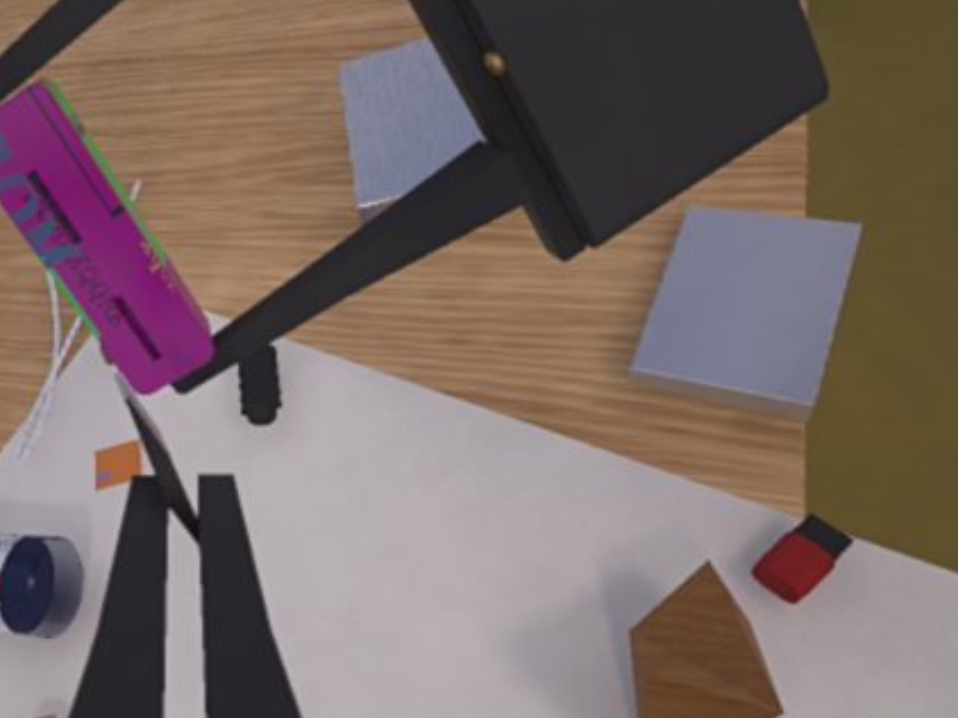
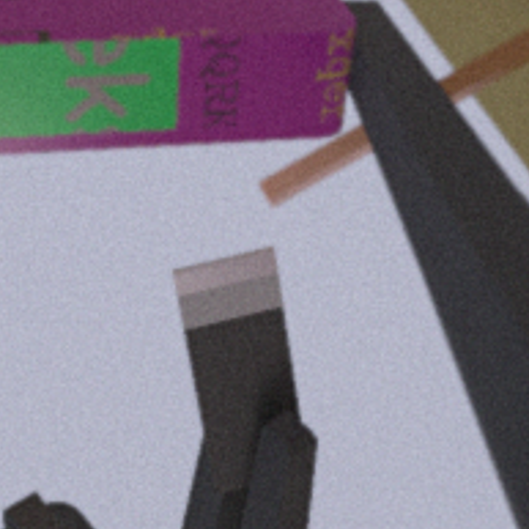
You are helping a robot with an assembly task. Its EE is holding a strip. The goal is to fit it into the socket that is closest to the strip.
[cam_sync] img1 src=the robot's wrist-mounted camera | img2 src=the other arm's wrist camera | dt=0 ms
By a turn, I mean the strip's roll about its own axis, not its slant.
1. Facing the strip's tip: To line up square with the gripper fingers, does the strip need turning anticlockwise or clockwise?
anticlockwise

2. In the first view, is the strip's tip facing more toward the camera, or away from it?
away

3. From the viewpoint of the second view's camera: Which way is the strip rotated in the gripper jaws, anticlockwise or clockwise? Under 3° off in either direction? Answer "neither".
clockwise
